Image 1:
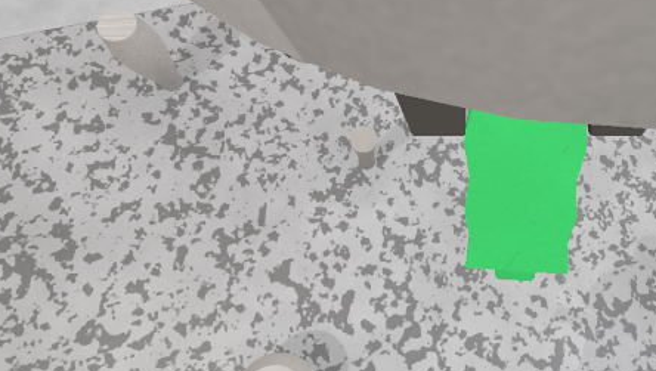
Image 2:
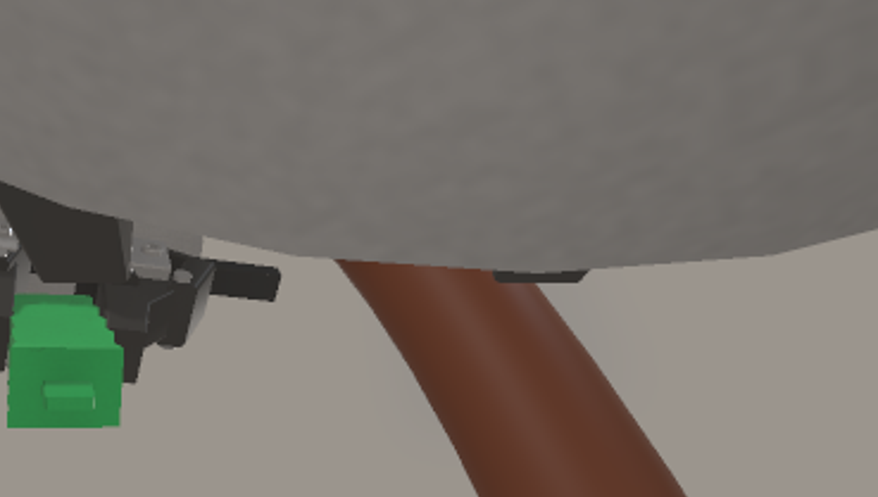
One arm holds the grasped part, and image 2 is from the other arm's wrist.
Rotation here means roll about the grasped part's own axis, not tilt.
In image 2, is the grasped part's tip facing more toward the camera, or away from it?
Toward
